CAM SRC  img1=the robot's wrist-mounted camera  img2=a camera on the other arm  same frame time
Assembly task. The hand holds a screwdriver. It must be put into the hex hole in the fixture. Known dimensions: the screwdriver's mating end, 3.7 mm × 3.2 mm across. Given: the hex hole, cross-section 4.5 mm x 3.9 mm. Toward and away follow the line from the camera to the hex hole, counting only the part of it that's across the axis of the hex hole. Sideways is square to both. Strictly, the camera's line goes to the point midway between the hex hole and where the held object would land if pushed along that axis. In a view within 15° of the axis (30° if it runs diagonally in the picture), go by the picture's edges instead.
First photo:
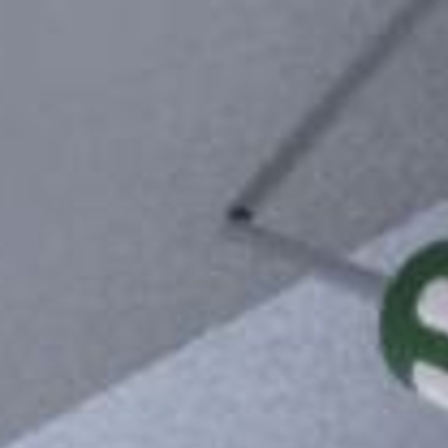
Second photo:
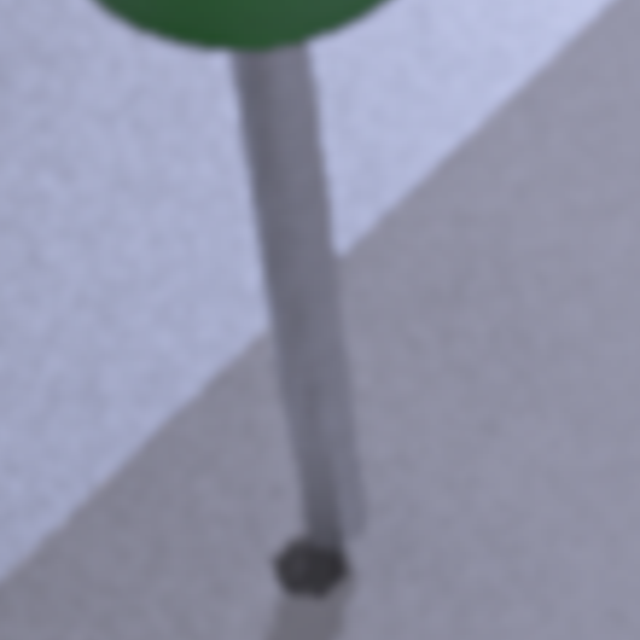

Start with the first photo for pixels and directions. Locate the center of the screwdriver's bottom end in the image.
(230, 230)
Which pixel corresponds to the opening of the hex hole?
(240, 220)
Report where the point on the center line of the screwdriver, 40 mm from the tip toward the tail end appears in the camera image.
(393, 295)
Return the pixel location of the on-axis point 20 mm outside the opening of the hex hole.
(309, 256)
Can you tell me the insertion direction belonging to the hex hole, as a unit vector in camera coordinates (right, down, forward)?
[-0.61, -0.18, 0.77]
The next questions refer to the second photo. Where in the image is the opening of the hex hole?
(310, 565)
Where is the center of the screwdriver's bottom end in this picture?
(334, 525)
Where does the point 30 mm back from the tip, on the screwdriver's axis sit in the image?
(288, 187)
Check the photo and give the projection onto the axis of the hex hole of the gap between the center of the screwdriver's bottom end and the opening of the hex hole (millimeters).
1.3 mm
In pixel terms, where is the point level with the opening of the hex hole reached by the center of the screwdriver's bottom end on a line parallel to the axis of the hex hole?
(336, 539)
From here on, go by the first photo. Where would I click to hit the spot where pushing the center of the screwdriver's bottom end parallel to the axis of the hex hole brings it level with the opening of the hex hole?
(226, 227)
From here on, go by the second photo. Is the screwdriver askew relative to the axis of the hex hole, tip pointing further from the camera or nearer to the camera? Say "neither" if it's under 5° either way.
neither
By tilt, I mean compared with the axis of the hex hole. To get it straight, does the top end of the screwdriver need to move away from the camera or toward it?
Away
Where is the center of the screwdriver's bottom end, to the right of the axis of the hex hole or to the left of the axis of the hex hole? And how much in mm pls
right, 1.6 mm
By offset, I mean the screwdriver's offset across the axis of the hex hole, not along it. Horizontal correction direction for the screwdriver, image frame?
left
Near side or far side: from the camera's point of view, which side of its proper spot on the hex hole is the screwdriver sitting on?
Far side
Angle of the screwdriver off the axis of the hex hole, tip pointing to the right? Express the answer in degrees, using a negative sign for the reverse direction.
1
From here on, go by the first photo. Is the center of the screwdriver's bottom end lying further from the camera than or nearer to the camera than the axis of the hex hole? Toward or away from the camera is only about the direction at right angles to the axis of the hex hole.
nearer
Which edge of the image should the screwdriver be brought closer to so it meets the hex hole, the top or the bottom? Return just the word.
top
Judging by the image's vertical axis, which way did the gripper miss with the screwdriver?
Down
